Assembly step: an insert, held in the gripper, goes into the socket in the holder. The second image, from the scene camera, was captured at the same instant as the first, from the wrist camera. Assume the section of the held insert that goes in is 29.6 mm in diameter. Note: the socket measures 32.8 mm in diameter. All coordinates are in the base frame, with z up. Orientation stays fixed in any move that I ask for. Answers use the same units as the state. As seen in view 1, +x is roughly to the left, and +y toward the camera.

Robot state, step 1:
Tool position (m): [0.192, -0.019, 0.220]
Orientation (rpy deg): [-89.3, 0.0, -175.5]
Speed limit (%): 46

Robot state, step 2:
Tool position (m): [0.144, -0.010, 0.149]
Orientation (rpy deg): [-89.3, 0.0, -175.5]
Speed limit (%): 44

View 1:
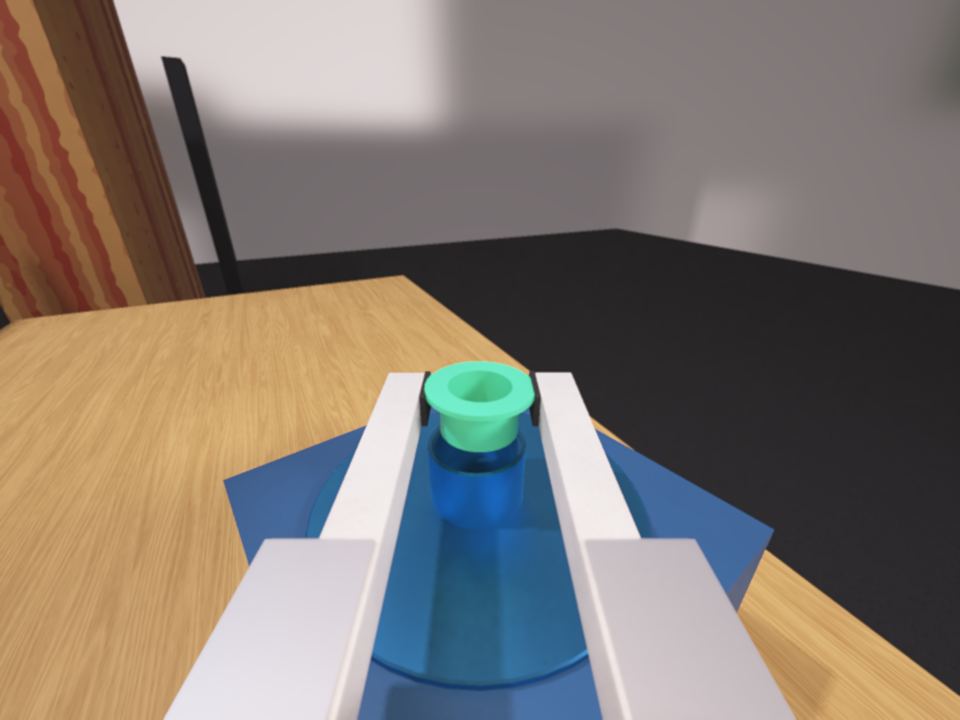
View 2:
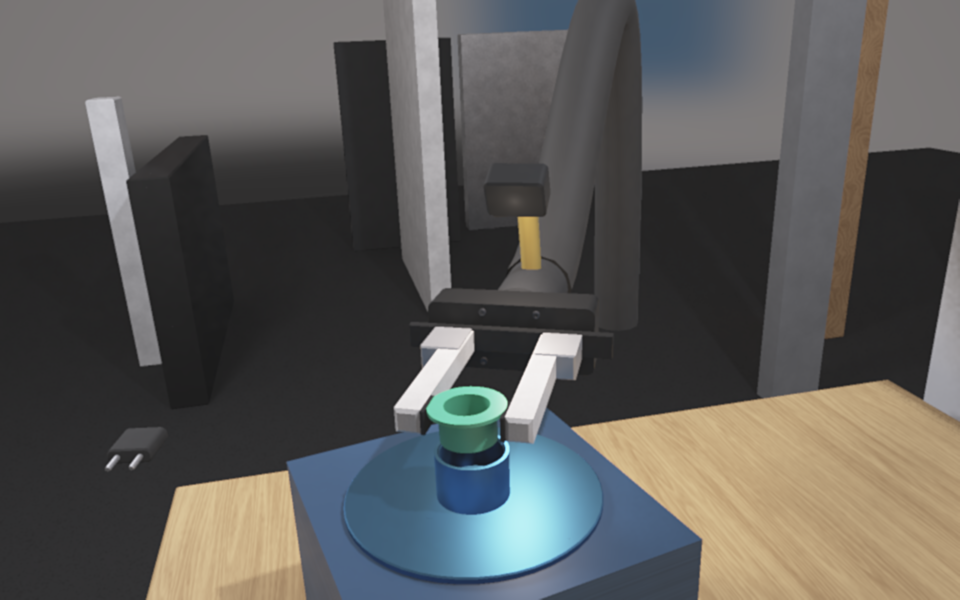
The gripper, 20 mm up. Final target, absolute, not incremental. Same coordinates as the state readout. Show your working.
Now at [0.144, -0.010, 0.149]
Move by [0.000, 0.000, 0.020]
x: 0.144 + 0.000 = 0.144
y: -0.010 + 0.000 = -0.010
z: 0.149 + 0.020 = 0.169
=> [0.144, -0.010, 0.169]
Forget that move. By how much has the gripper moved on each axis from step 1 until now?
[-0.048, 0.009, -0.071]
